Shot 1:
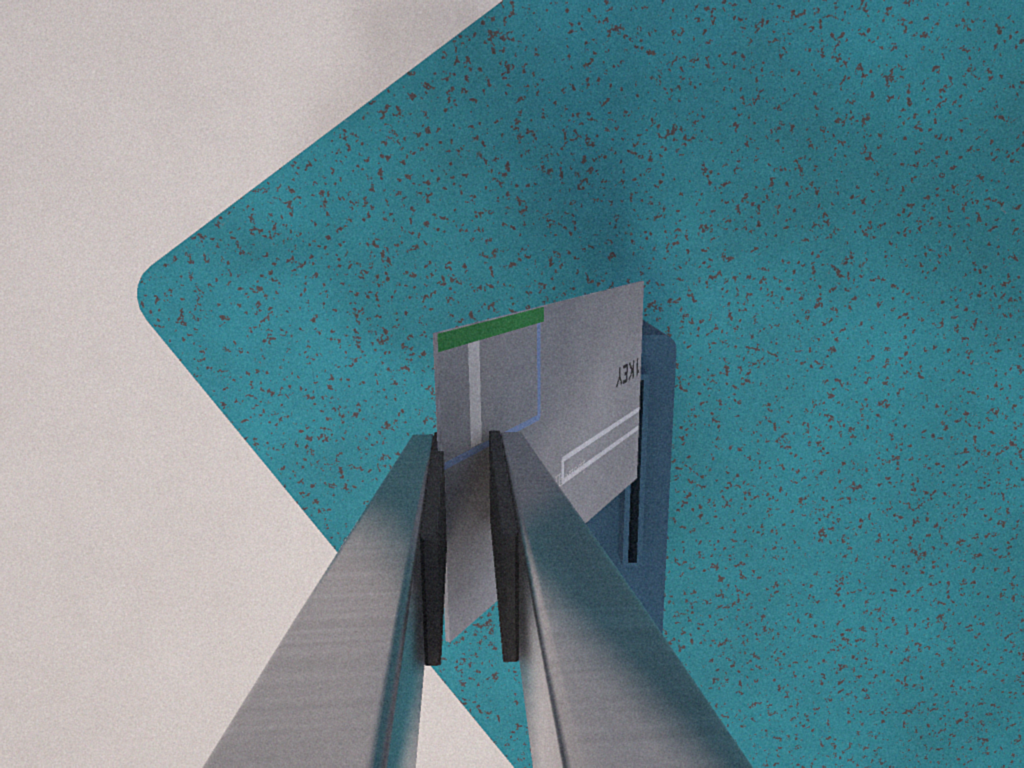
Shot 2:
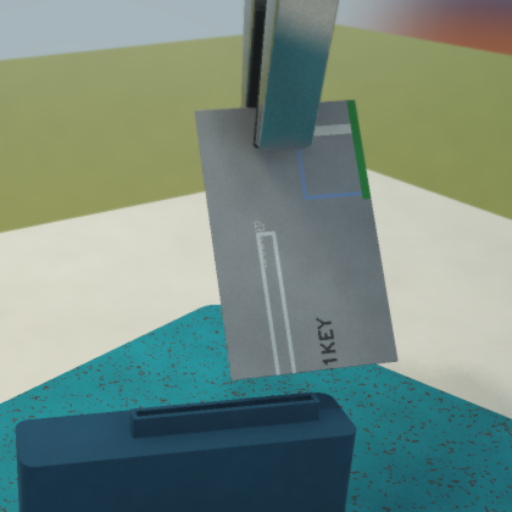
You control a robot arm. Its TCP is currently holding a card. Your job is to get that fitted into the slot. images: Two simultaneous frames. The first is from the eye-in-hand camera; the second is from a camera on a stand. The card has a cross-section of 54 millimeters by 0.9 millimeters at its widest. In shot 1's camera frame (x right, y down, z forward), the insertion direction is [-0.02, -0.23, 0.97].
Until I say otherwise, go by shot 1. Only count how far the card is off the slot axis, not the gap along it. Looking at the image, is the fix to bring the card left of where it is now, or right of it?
The fix is to bring it right.
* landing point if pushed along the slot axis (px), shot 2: (313, 393)
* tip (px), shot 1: (638, 382)

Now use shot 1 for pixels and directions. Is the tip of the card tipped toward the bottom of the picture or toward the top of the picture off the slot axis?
up
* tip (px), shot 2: (315, 370)
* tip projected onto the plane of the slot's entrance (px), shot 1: (632, 376)
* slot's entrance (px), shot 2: (225, 405)

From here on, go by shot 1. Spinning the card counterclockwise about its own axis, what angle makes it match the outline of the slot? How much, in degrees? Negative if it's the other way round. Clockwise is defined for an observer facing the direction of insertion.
0
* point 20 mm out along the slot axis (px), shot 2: (229, 348)

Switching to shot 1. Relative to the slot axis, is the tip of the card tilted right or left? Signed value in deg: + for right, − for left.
+33
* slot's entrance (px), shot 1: (635, 474)
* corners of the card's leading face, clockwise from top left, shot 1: (640, 286), (643, 286), (637, 473), (634, 472)
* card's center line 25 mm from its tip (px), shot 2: (303, 291)
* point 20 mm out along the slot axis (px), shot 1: (650, 501)
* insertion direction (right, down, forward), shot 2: [0.01, 0.91, 0.41]
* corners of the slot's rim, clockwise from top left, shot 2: (135, 411), (310, 395), (313, 399), (137, 416)
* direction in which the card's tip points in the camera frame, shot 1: [0.53, -0.22, 0.82]
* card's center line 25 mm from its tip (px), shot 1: (599, 405)

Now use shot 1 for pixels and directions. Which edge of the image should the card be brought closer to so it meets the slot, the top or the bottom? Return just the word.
bottom
